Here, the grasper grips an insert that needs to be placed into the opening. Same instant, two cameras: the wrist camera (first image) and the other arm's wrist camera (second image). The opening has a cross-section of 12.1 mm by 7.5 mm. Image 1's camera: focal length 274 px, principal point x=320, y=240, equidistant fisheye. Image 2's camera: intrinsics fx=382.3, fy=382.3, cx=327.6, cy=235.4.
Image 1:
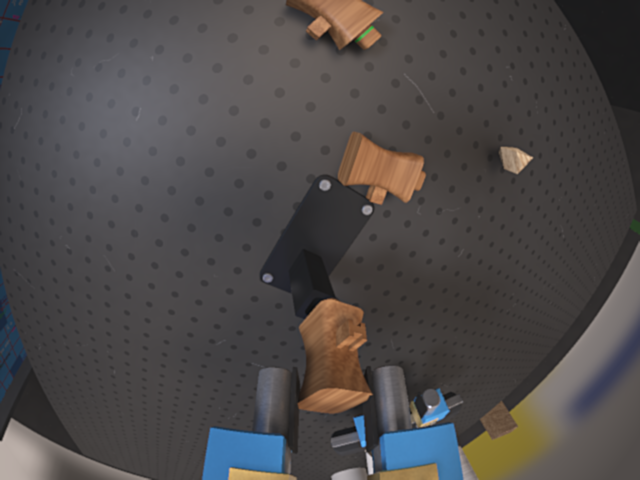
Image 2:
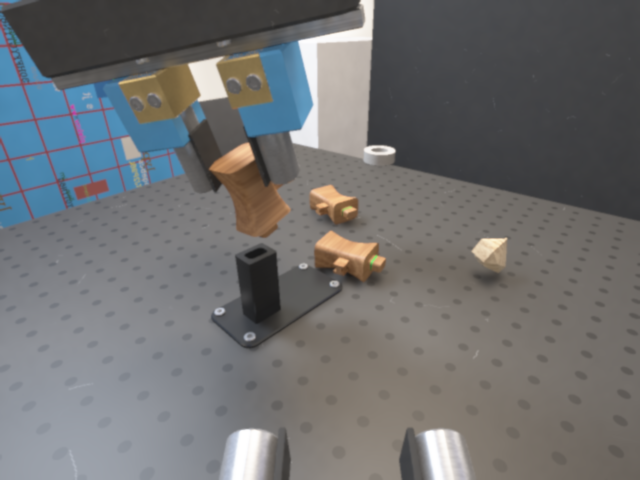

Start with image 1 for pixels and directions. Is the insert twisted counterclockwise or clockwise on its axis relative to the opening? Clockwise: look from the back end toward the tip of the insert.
Counterclockwise
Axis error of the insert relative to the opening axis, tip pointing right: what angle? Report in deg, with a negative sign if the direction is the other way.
12
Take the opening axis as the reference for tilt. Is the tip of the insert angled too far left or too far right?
Too far right
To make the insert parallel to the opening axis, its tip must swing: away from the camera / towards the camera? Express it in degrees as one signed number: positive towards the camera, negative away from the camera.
-9
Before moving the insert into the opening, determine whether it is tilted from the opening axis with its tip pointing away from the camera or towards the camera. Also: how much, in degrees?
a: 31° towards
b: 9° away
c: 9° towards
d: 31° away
c
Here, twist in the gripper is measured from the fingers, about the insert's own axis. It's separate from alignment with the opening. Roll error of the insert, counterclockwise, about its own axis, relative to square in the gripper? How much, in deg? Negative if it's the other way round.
-28
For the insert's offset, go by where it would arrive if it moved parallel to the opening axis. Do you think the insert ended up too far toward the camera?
Yes
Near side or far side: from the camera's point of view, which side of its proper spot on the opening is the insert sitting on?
Near side
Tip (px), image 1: x=329, y=306
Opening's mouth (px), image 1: x=315, y=307
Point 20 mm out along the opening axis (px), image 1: x=323, y=337
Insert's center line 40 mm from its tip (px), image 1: x=331, y=392
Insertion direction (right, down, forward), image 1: [-0.18, -0.45, 0.88]
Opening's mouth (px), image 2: x=255, y=253
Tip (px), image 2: x=268, y=231
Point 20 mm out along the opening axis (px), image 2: x=252, y=219
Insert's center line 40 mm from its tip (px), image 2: x=242, y=164
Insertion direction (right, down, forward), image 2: [0.00, 0.88, 0.48]
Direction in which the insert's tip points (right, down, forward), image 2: [0.21, 0.77, 0.60]
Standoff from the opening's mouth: 9.3 mm
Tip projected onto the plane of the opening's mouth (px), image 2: x=269, y=246
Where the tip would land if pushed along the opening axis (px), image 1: x=325, y=293
